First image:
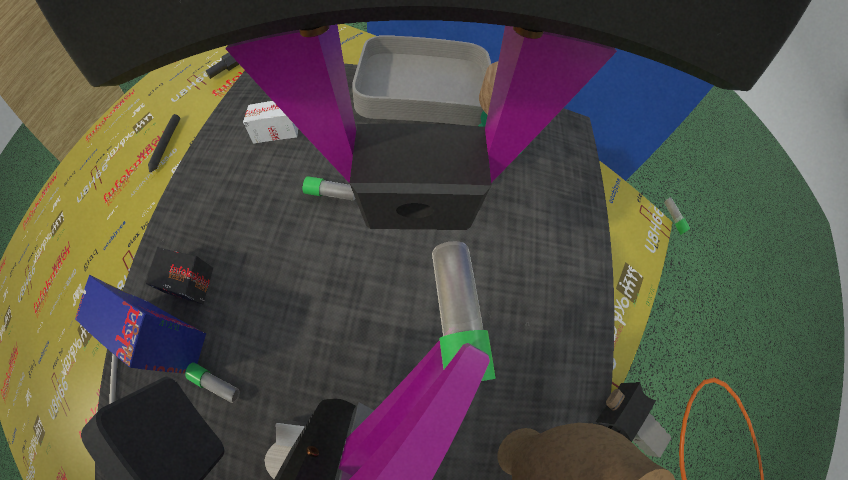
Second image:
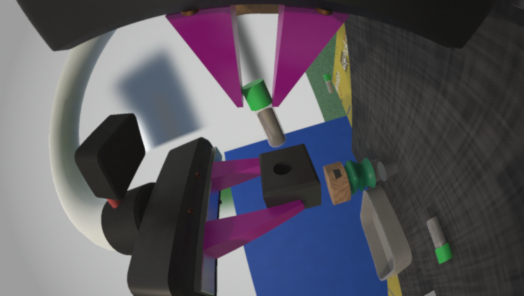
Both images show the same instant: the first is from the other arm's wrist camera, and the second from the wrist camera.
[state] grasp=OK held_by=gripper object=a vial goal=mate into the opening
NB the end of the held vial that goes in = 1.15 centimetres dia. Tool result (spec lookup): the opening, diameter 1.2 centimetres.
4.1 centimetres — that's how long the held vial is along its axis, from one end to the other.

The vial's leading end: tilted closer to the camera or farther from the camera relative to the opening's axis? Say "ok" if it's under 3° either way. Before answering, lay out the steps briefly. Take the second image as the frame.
If it were straight, the vial would be seen about 54° from end-on
It's seen about 61° from end-on
Its rear end leans 61 - 54 = 7° farther from the camera, so its leading end points closer to the camera
Final answer: closer

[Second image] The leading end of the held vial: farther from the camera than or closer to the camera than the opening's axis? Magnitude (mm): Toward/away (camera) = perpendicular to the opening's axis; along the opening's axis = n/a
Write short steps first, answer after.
The second image: leading end at (278, 142), opening at (282, 168)
The first image: leading end at (449, 248), opening at (415, 210)
Let g be the gap along the axis, d the offset away from the second image's camera, and s the offset to the right in the second image
s ≈ 1.4 mm
In the second image it looks 16.2 mm out along the axis: 0.72 g + 0.69 d - 0.01 s = 16.2
In the first image it looks 11.0 mm across the axis (right is positive): 1.0 d - 0.01 s = 11.0
Solving: g = 12.0 mm, d = 11.0 mm
Final answer: farther, 11.0 mm

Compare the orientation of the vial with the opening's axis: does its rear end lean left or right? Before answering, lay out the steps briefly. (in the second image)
Leading end at (278, 142)
30 mm back along its center line: (259, 100)
If it were straight, that would be at (268, 100)
The difference has a component of 8.7 px left
At about 1.78 px/mm, that's 8.7 / 1.78 = 4.9 mm
Its rear end leans asin(4.9 / 30) = 9° that way, so its leading end points right
Final answer: left
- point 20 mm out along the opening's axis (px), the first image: (414, 272)
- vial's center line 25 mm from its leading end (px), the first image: (462, 327)
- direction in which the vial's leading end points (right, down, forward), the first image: [-0.11, -0.89, 0.45]
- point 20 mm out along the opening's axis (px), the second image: (276, 143)
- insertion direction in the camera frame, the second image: [0.24, 0.77, 0.59]
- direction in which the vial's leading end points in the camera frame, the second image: [0.40, 0.78, 0.48]
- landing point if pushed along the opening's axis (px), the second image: (282, 156)
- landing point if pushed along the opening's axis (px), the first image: (449, 213)

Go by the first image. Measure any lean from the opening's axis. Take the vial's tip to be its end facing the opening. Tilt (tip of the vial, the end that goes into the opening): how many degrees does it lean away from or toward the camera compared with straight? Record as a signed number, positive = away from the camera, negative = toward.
9°

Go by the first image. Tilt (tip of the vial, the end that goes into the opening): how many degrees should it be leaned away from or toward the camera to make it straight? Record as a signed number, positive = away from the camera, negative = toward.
-9°

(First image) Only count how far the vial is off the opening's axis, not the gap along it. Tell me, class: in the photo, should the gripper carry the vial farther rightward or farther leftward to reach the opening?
It should carry it farther leftward.
